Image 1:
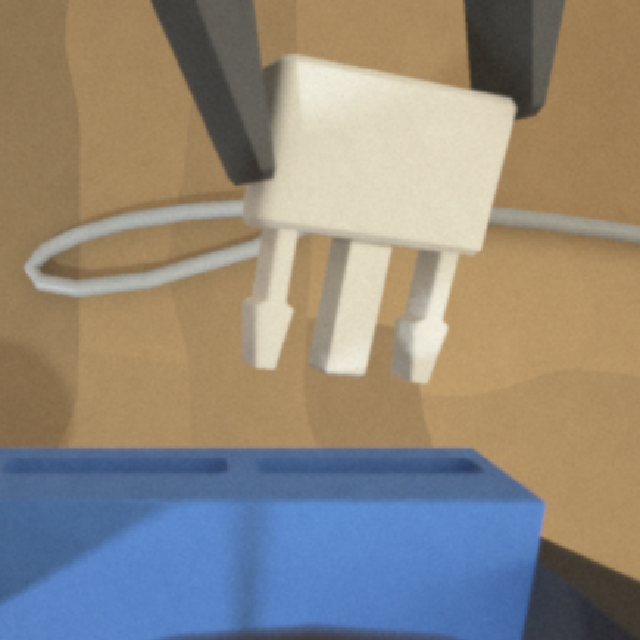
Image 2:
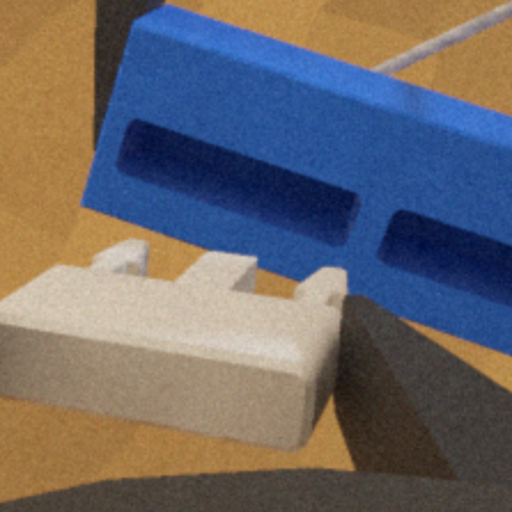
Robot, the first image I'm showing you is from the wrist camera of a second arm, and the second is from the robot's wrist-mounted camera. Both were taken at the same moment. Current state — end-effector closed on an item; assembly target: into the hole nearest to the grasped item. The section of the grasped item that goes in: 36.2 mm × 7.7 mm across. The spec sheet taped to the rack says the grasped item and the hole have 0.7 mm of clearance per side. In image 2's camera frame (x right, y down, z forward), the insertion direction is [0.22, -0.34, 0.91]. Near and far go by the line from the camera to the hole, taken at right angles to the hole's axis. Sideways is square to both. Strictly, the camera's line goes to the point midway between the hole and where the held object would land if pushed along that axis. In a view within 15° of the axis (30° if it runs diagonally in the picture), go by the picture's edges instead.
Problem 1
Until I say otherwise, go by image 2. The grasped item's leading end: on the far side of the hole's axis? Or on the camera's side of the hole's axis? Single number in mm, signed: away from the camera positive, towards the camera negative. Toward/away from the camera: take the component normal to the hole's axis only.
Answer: 10
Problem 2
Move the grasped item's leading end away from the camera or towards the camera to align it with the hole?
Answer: towards
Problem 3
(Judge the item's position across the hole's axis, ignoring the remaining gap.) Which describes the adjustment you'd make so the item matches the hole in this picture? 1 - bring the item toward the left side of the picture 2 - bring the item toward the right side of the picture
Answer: 1
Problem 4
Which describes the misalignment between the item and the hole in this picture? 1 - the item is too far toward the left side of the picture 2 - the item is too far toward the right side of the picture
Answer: 2
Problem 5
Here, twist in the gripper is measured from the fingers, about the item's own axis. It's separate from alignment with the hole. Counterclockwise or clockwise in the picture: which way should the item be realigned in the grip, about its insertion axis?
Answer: counterclockwise
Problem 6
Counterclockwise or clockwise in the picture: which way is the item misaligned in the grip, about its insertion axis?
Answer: clockwise
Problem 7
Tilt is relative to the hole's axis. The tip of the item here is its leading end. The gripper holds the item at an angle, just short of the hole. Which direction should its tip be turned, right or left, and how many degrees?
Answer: Left, 7 degrees
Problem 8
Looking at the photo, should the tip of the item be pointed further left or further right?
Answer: It should be pointed further left.
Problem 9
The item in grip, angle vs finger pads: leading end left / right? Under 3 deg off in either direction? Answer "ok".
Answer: right
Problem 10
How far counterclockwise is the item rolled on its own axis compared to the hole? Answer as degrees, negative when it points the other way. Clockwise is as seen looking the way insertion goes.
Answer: 14
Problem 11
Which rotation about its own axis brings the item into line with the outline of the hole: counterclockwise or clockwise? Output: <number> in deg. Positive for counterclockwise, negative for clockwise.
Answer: -14
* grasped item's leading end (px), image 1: (335, 371)
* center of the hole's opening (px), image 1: (366, 465)
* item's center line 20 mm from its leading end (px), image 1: (359, 251)
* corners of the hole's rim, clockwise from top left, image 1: (252, 457), (468, 457), (487, 473), (258, 473)
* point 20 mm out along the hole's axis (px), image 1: (377, 344)
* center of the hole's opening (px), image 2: (236, 183)
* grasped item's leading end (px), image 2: (231, 279)
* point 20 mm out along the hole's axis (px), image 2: (219, 215)
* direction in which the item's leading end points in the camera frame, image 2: [0.34, -0.30, 0.89]
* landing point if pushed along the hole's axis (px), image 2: (242, 252)
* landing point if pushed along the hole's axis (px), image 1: (329, 449)
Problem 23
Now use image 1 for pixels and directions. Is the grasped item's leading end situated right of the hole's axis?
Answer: no
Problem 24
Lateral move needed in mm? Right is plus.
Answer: 7 mm
